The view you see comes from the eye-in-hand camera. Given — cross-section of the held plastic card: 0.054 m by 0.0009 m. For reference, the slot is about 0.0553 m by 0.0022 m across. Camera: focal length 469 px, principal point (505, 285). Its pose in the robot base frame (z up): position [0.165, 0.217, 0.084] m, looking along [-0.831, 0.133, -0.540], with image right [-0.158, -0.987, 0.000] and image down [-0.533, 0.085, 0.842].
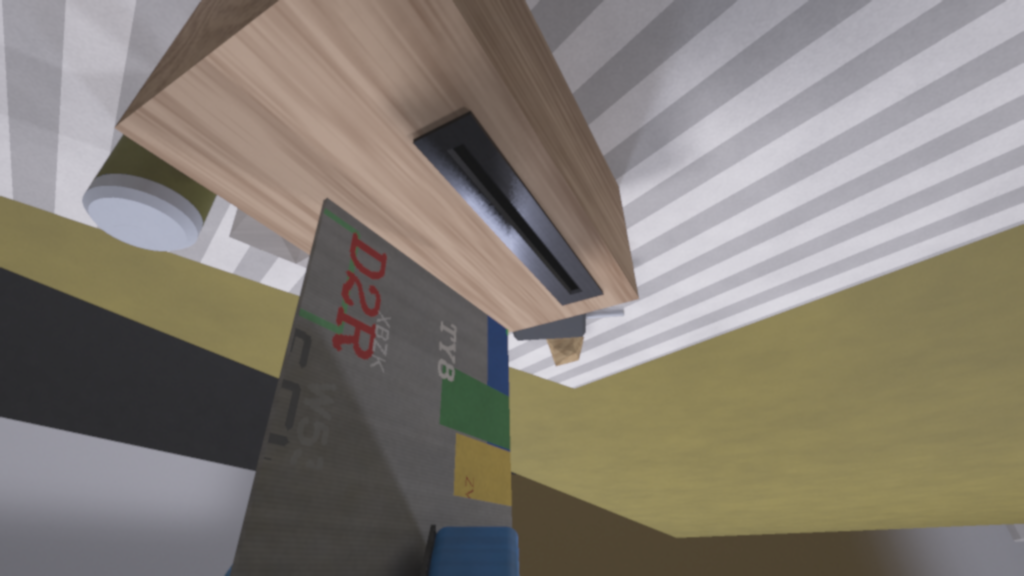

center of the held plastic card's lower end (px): (435, 277)
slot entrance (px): (527, 234)
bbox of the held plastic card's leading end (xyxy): [330, 201, 505, 327]
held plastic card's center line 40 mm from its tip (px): (418, 501)
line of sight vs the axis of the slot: 51°
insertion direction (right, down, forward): [0.00, -0.84, 0.54]
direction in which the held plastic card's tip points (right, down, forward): [-0.01, -0.85, 0.52]
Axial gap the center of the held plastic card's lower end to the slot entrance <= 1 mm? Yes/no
no
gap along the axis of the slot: 15 mm
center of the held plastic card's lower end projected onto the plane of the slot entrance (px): (441, 220)
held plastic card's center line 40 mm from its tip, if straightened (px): (414, 500)
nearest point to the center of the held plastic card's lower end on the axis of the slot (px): (529, 291)
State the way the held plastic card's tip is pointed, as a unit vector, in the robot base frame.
[0.02, 0.01, -1.00]
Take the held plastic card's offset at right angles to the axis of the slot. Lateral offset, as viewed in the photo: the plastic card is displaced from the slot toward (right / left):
Left
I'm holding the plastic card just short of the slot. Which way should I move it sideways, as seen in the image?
Right.
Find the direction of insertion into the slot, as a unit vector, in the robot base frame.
[0.00, 0.00, -1.00]
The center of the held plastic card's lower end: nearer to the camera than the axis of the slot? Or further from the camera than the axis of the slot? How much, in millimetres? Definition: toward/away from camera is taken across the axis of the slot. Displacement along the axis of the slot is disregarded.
nearer, 4 mm
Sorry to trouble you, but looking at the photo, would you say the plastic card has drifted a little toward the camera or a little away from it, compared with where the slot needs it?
toward
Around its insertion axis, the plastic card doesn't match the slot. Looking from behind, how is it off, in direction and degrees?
Counter-clockwise by 2°
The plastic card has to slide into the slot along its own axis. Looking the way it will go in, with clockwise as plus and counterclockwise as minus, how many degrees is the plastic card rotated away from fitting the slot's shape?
-2°
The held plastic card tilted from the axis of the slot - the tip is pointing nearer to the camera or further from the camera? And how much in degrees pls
nearer, 1°
